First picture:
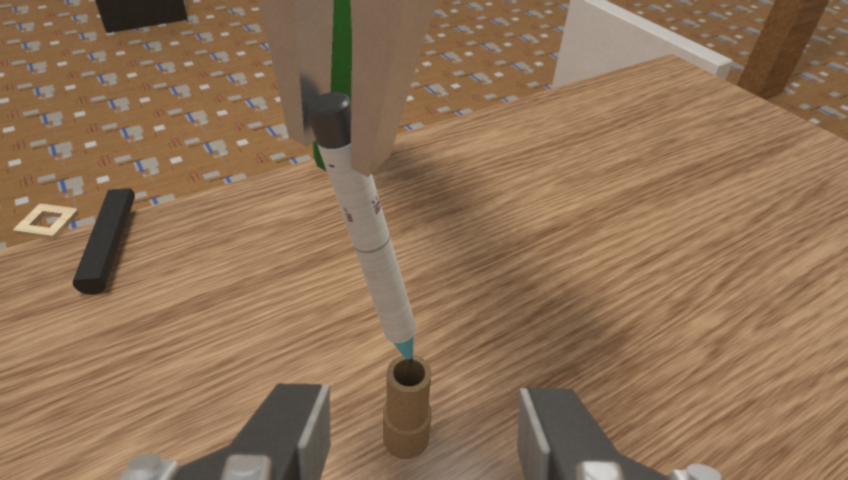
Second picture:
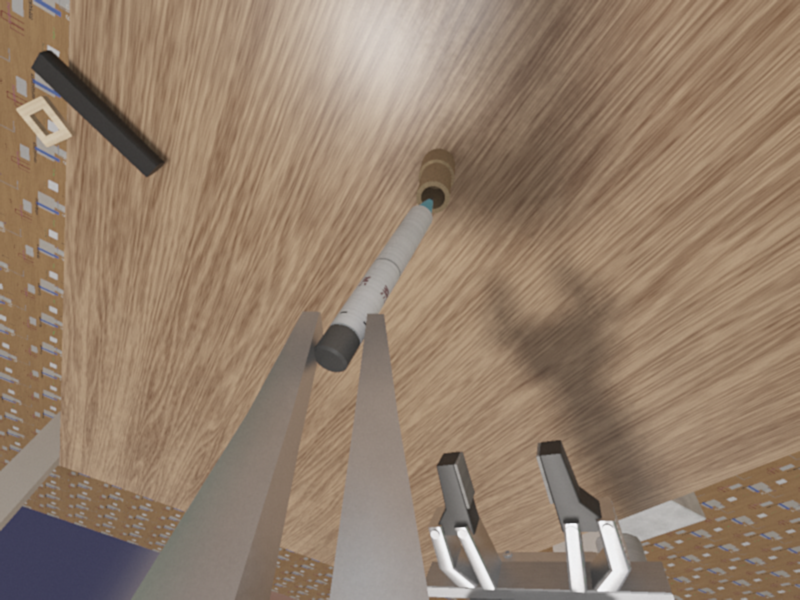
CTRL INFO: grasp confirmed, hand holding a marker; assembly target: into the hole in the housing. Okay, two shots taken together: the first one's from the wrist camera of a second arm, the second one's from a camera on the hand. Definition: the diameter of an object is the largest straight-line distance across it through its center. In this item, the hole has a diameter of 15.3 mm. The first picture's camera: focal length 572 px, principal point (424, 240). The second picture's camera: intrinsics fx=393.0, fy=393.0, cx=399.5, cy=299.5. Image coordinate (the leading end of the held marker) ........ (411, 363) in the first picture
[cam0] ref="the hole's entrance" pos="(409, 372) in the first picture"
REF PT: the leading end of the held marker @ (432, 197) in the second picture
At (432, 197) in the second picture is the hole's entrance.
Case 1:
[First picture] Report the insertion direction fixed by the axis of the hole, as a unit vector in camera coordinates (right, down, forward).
[-0.04, 0.73, 0.68]

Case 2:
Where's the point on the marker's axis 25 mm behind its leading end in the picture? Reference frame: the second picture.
(420, 217)

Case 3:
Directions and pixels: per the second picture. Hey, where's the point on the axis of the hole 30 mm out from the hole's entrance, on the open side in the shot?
(429, 218)

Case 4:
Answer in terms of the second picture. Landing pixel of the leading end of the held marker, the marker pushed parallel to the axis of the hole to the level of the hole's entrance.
(433, 194)

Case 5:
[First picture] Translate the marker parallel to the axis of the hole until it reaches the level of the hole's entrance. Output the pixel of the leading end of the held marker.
(410, 369)

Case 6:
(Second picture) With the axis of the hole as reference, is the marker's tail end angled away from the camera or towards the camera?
Away

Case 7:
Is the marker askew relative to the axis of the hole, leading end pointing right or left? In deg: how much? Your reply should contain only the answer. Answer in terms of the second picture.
12° right

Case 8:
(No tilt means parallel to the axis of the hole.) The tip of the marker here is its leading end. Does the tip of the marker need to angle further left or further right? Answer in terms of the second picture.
Further left

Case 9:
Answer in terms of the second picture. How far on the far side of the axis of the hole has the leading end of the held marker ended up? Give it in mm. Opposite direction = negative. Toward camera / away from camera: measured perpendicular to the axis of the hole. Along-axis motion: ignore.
-2

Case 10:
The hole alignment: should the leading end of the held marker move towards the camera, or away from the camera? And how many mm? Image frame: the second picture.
2 mm away
